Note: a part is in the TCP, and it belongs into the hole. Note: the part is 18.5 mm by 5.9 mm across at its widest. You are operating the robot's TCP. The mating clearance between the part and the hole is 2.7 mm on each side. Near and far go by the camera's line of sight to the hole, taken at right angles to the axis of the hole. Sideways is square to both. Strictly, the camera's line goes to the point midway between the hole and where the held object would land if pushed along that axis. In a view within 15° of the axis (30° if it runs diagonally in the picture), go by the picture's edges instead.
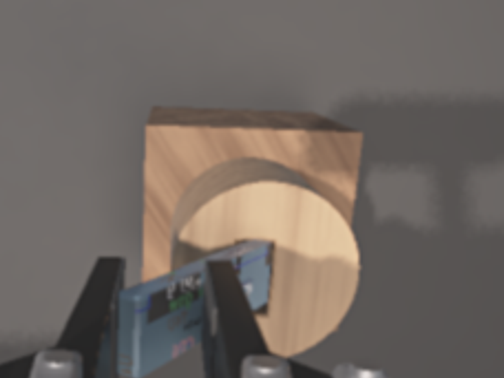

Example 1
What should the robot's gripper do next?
Tilt the part's back end 28 deg to the right and 18 deg further from the camera, pivoting on its tip. Move the part 3.6 mm to the left and 2.5 mm further from the camera. Then push it straight in.
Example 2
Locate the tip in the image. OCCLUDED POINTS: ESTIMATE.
(261, 269)
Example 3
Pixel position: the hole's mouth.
(252, 279)
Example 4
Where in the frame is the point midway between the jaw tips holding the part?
(164, 301)
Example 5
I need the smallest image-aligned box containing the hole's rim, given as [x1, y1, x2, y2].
[231, 241, 274, 316]
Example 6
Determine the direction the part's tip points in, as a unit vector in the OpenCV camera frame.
[0.54, -0.21, 0.82]
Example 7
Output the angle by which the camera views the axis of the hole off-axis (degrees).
21 deg
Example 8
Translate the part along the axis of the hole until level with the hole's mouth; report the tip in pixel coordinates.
(260, 268)
